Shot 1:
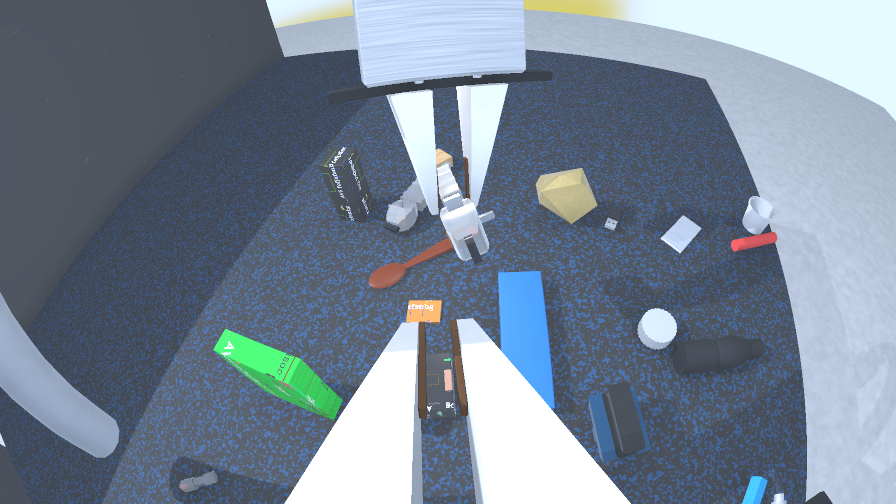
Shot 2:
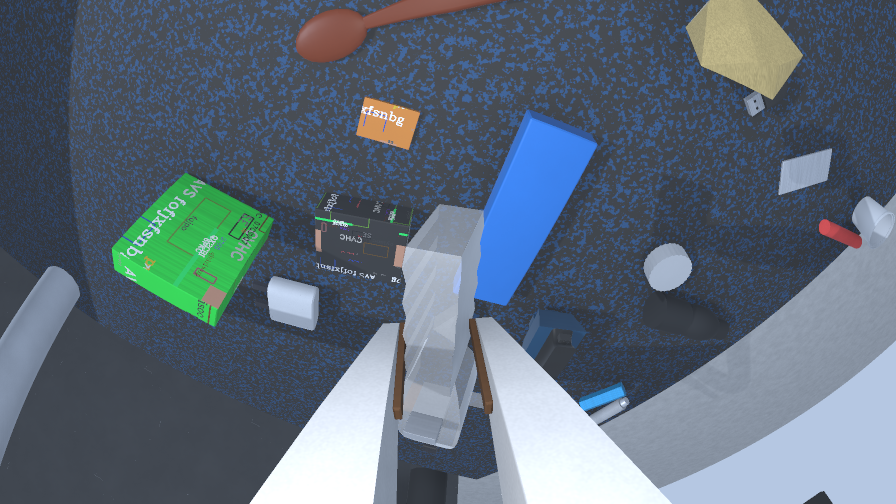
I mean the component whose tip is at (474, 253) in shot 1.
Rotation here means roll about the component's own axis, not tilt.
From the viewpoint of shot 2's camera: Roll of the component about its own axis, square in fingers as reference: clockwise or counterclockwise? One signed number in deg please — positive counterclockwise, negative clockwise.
-18
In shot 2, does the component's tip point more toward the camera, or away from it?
Away
